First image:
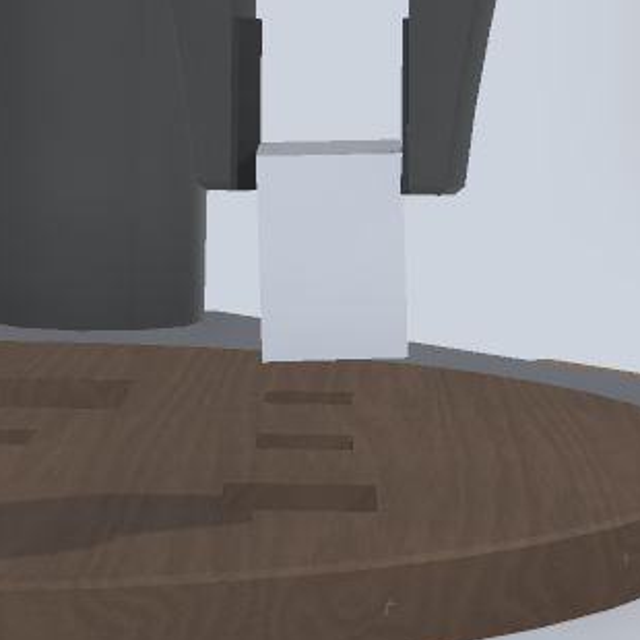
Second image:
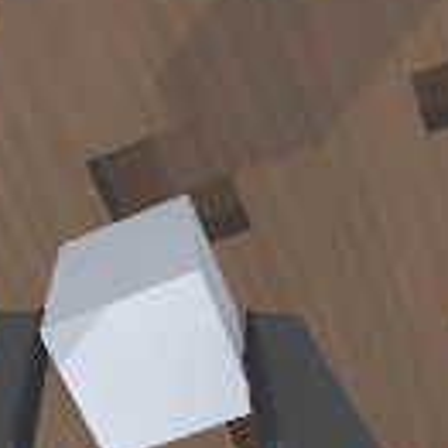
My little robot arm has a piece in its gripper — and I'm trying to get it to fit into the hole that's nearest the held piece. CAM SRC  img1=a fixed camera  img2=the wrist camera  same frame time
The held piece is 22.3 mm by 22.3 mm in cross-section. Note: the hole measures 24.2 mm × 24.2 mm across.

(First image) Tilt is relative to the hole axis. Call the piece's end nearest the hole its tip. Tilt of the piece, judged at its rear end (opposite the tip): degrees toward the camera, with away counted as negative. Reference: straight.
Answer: 3°
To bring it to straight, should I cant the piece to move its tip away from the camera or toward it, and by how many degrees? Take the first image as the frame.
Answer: Tip toward the camera, 3°
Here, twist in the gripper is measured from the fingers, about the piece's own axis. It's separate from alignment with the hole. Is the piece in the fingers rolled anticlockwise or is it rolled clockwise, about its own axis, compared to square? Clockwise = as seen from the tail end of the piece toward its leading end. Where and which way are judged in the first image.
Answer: anticlockwise
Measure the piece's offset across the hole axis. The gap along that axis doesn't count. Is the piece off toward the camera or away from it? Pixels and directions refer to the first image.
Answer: away
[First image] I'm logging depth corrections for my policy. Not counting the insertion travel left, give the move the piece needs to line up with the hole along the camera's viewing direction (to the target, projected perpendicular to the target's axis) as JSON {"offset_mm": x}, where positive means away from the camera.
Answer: {"offset_mm": -4.1}
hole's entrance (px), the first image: (299, 496)
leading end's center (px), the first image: (335, 347)
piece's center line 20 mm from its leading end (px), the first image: (331, 222)
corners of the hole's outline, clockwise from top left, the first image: (224, 482), (375, 484), (377, 511), (217, 509)
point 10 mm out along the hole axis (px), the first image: (300, 434)
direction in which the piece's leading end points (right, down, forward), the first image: [0.01, 0.99, 0.15]
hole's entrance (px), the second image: (169, 195)
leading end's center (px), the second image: (150, 278)
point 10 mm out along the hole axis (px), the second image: (169, 215)
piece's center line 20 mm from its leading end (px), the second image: (150, 332)
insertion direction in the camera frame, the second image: [0.07, -0.50, 0.86]
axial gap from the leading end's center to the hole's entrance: 0.0233 m
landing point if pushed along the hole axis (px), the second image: (153, 223)
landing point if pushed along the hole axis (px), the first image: (331, 492)
